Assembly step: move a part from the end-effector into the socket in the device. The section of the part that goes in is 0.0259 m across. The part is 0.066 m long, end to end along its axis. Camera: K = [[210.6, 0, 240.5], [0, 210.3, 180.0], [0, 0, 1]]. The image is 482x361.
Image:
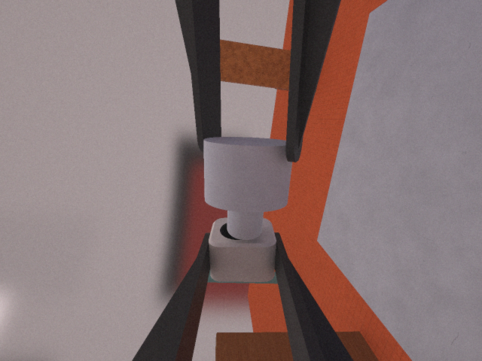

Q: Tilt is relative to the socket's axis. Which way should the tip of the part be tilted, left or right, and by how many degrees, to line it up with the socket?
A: Right, 2.4 degrees
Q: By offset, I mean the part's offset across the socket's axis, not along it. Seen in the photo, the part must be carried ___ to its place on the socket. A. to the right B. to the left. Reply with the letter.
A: B
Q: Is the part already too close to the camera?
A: Yes
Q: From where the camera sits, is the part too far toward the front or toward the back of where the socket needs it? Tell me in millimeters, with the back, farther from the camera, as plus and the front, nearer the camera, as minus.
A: -6.5 mm
